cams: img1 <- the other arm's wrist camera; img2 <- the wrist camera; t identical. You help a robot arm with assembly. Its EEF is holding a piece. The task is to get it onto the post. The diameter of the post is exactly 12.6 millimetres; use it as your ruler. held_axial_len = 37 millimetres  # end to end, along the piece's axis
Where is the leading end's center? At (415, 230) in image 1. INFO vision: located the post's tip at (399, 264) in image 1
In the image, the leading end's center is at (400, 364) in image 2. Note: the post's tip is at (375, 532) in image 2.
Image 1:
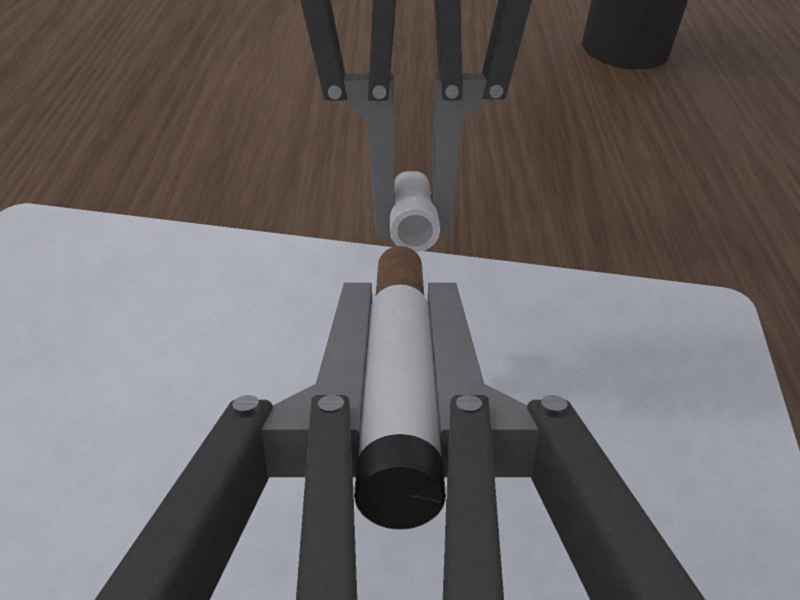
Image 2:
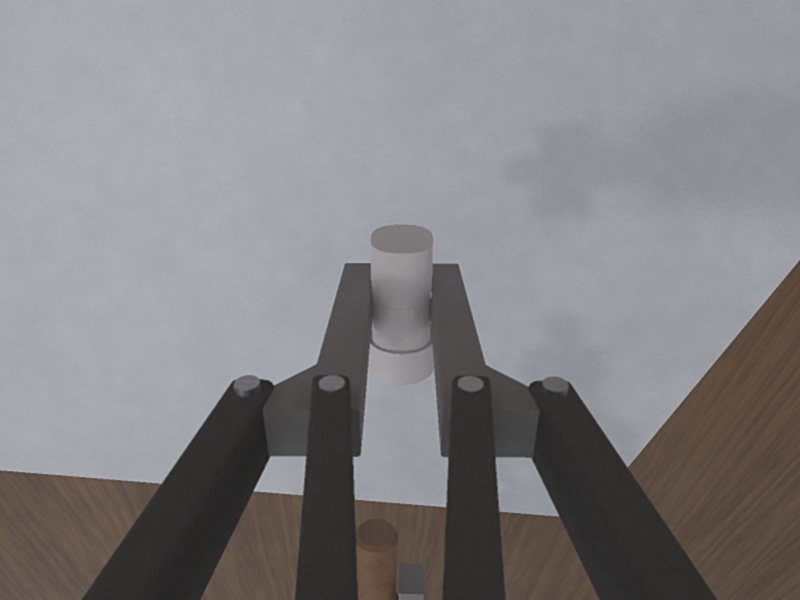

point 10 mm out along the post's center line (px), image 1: (399, 250)
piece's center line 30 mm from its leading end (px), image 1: (411, 195)
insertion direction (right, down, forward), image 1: [0.00, 0.47, -0.88]
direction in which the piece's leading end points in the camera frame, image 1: [0.02, 0.56, -0.83]
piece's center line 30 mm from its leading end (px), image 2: (401, 263)
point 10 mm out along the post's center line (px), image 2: (376, 505)
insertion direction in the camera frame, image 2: [-0.03, 0.90, 0.43]
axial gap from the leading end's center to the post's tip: 49.8 mm
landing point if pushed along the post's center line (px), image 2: (395, 508)
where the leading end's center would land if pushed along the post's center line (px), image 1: (418, 294)
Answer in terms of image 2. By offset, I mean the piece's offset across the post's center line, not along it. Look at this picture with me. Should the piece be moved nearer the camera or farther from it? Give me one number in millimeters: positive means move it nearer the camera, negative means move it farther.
+9.4 mm
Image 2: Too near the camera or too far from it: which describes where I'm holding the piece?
Too far from it.
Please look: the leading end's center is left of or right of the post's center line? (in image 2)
right
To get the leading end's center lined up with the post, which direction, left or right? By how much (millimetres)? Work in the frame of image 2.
left, 5.5 mm
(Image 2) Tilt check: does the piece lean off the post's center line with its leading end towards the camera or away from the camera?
away
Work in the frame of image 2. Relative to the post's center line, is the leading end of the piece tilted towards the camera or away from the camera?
away
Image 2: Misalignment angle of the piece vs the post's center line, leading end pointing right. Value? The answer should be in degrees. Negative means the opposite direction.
1
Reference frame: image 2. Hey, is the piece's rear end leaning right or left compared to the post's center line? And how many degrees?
left, 1°
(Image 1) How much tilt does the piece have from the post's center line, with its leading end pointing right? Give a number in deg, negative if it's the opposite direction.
1
